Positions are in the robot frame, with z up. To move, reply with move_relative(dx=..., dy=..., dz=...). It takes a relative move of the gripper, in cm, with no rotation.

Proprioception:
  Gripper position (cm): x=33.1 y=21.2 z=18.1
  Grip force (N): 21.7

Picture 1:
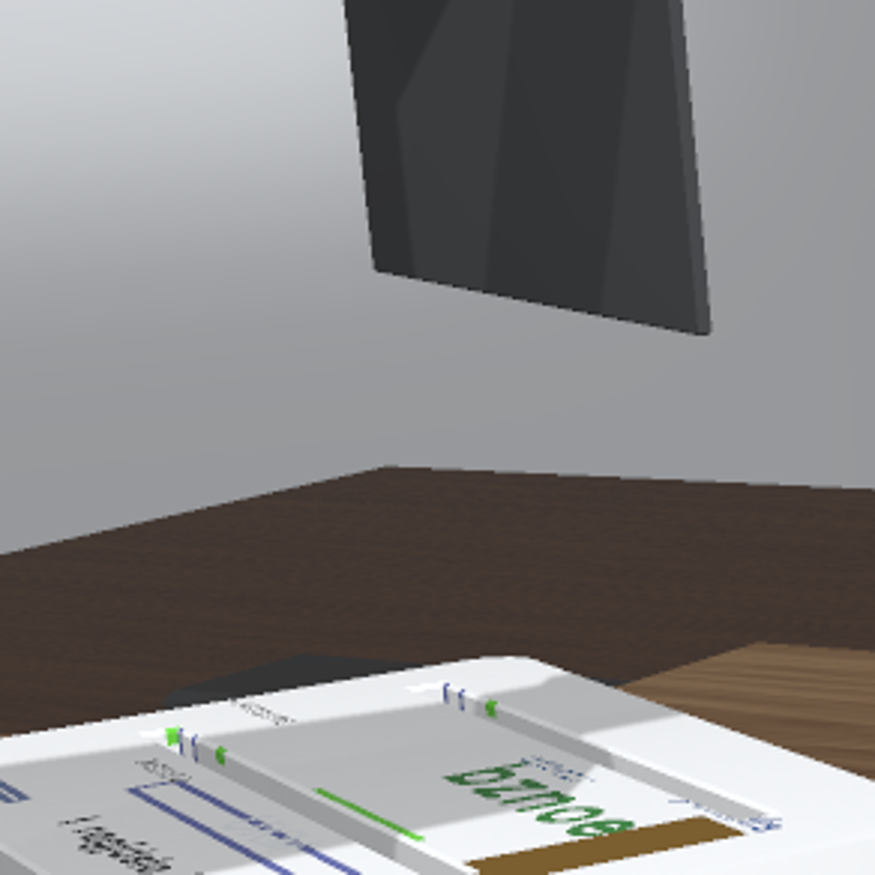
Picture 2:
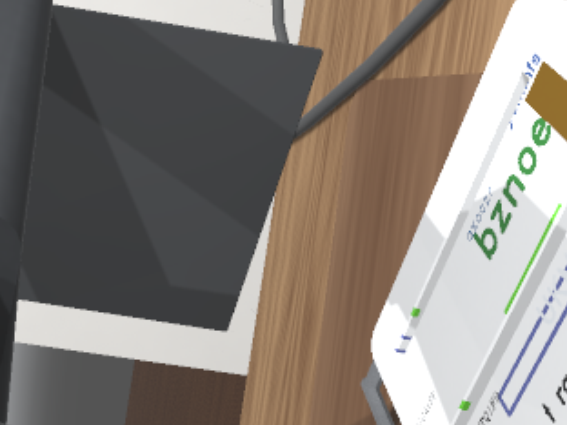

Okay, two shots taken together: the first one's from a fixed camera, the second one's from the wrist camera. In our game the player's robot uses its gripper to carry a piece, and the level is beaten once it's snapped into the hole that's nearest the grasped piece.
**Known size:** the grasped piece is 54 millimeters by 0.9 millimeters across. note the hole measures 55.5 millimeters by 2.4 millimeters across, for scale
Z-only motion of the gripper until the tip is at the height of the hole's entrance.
move_relative(dx=0.0, dy=0.0, dz=-3.0)
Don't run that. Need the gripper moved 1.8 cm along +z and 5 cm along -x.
move_relative(dx=-5.0, dy=0.0, dz=1.8)
